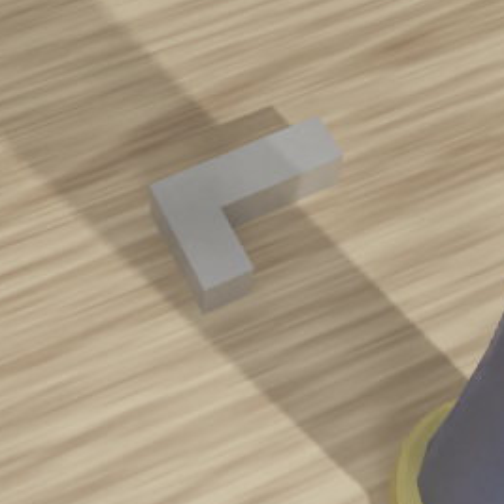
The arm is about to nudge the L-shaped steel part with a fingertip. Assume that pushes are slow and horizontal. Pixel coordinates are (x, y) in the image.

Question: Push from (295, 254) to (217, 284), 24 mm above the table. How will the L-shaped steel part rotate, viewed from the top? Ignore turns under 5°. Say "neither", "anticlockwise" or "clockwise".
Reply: clockwise
